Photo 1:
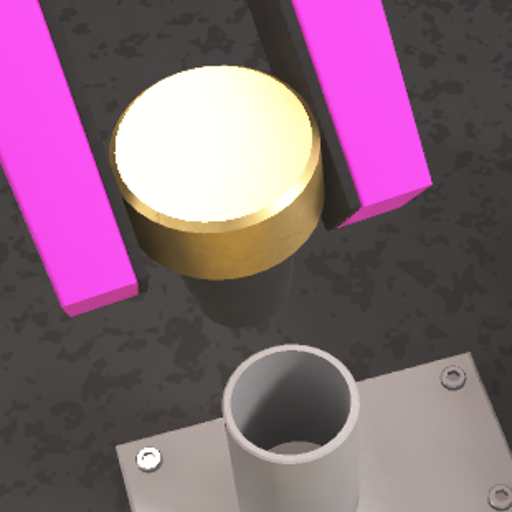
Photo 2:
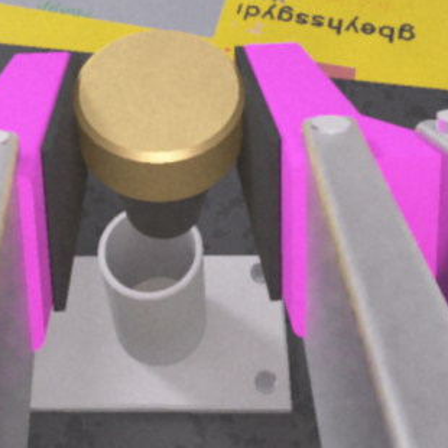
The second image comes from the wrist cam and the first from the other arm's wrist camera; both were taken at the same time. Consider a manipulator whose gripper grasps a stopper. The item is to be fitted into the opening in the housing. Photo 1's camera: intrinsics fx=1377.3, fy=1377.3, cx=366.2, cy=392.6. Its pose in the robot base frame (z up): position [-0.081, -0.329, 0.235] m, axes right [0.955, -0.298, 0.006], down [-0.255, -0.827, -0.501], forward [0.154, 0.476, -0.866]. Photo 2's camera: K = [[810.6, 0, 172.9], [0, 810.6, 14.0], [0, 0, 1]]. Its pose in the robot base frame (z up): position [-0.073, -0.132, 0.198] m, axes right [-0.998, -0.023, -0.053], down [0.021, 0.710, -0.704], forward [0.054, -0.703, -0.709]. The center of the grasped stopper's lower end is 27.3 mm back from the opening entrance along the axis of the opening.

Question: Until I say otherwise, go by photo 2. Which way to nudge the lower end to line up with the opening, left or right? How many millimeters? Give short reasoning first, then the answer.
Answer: Lower end at (163, 204), opening at (150, 249)
Gap along the axis ≈ 27.3 mm
Pushed straight in, it lands at (171, 274)
Its miss has a component of 18.0 px right
Scale that way ≈ 4.71 px/mm
Offset = 18.0 / 4.71 = 3.8 mm
=> Left, 3.8 mm

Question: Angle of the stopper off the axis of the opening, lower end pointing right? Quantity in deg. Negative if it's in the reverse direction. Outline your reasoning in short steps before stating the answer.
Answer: Lower end at (163, 204)
30 mm back along its center line: (159, 101)
If it were straight, that would be at (152, 103)
The difference has a component of 7.4 px right
At about 6.25 px/mm, that's 7.4 / 6.25 = 1.2 mm
Its top leans asin(1.2 / 30) = 2° that way, so its lower end points left
=> -2

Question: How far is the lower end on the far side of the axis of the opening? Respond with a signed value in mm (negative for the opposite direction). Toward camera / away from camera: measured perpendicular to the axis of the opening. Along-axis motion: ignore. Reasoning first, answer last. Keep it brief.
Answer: Photo 2: lower end at (163, 204), opening at (150, 249)
Photo 1: lower end at (241, 286), opening at (290, 401)
Let g be the gap along the axis, d the offset away from photo 2's camera, and s the offset to the right in photo 2
s ≈ 3.8 mm
In photo 2 it looks 7.5 mm out along the axis: 0.48 g + 0.87 d - 0.02 s = 7.5
In photo 1 it looks 17.7 mm out along the axis: 0.5 g - 0.81 d - 0.3 s = 17.7
Solving: g = 27.3 mm, d = -6.4 mm
=> -6.4

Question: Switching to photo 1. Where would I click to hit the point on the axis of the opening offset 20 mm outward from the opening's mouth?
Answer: (285, 336)

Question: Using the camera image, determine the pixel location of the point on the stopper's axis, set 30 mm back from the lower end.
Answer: (217, 158)

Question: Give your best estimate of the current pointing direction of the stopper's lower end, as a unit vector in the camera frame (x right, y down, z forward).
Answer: [0.03, 0.48, 0.88]

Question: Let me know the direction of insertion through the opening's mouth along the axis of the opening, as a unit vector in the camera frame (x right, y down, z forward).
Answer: [-0.01, 0.50, 0.87]

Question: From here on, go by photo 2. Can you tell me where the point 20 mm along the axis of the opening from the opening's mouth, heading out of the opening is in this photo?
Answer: (142, 198)

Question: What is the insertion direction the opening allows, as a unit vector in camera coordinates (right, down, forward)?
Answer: [0.05, 0.70, 0.71]

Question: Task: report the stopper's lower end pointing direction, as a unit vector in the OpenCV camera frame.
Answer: [0.01, 0.71, 0.70]

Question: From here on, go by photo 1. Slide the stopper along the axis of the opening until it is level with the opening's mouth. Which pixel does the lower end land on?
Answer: (253, 379)
